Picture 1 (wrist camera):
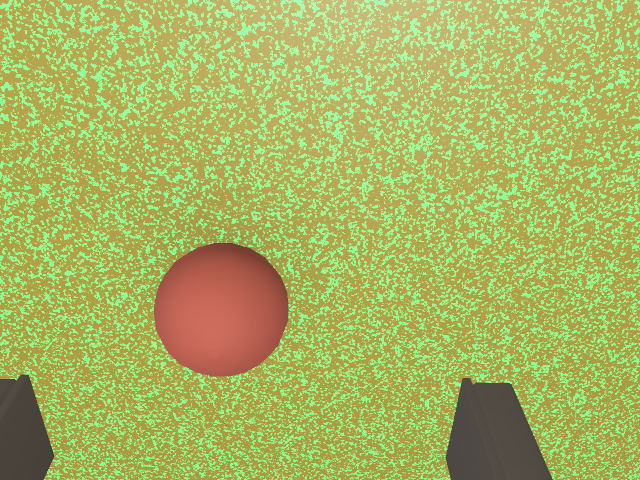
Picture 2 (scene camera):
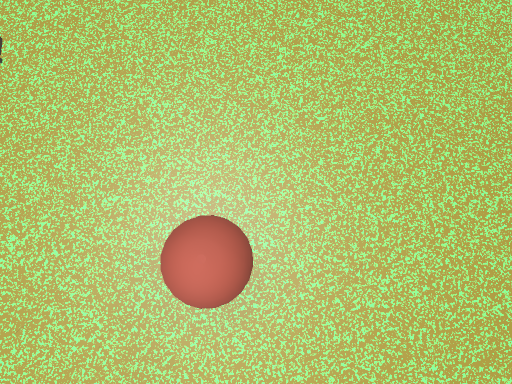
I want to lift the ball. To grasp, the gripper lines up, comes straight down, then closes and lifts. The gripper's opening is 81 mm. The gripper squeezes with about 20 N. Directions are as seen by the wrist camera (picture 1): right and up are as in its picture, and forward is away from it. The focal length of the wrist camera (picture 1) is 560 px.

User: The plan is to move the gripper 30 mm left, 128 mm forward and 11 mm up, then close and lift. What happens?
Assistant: It's held firmly, and lifts cleanly.

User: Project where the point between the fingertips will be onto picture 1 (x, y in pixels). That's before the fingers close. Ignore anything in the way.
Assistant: [217, 296]

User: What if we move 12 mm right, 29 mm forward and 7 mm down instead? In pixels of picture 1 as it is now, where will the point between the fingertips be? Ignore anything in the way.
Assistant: [311, 407]

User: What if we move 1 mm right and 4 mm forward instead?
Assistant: [259, 411]
